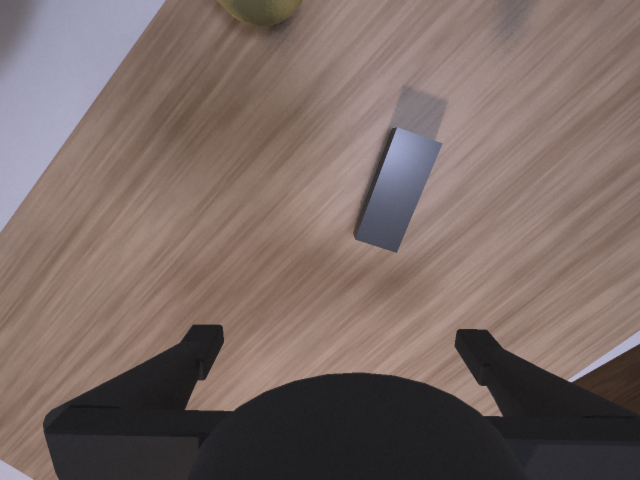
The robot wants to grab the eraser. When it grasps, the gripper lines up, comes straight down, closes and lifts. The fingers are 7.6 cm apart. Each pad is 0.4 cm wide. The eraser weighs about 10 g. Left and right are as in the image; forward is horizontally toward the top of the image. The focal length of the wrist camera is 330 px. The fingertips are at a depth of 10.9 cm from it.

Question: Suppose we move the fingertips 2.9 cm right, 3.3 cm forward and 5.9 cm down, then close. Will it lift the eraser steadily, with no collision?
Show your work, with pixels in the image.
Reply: Open fingertips: [316, 202] and [478, 204]
Their height above the table: 0.6 cm
Way in: clear.
The fingers overlap it by 0.6 cm from their tips.
Width at the pads: 2.2 cm
Once gripped, the pads press on it about 15° from head-on.
Weight: about 10 g
Center of mass: [394, 191], 0.6 cm horizontally from the middle of where it's gripped
The pads can hold that.
Answer: Yes.
